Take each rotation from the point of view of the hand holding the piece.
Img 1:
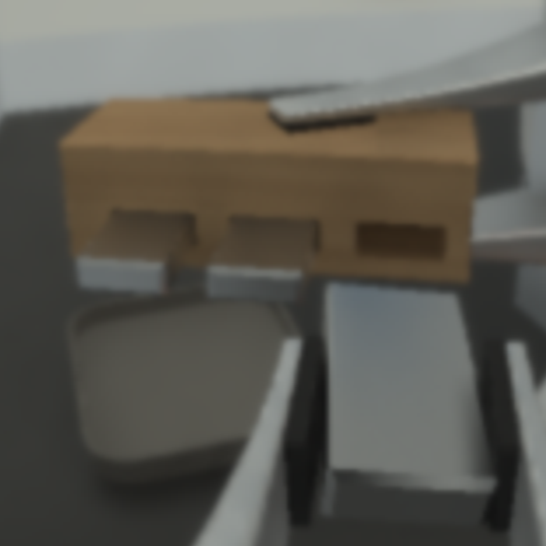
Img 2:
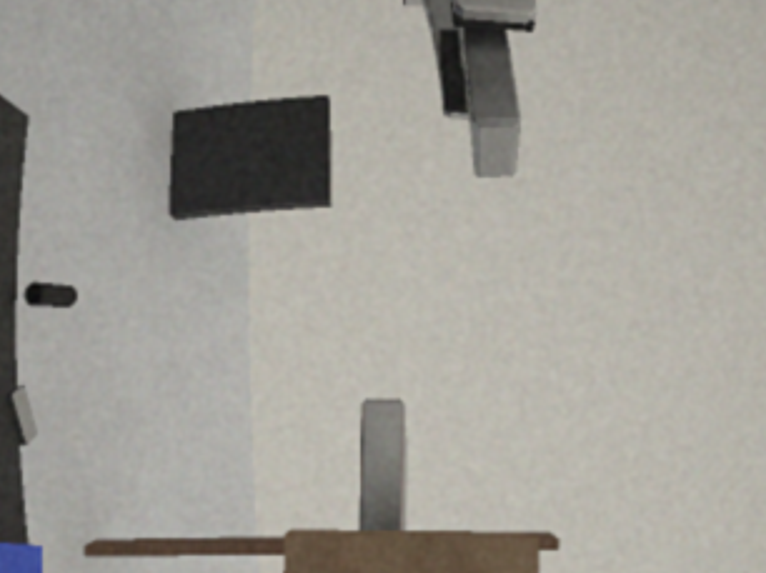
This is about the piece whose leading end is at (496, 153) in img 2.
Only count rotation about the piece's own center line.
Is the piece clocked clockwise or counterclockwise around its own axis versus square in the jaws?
clockwise
